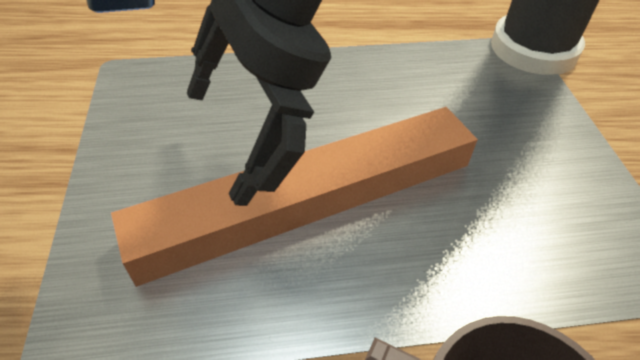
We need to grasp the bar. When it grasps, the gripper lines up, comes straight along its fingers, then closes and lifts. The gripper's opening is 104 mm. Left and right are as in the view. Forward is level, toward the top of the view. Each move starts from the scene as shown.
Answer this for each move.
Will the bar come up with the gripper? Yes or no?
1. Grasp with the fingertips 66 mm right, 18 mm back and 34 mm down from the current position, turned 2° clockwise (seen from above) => Yes
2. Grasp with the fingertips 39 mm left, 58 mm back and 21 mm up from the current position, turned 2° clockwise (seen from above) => No
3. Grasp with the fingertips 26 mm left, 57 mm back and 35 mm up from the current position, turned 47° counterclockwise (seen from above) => No
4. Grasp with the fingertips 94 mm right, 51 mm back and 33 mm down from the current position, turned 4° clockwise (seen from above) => No
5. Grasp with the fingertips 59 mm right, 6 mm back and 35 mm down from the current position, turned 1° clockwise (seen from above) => Yes
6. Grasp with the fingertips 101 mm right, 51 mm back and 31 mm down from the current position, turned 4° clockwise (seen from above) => No
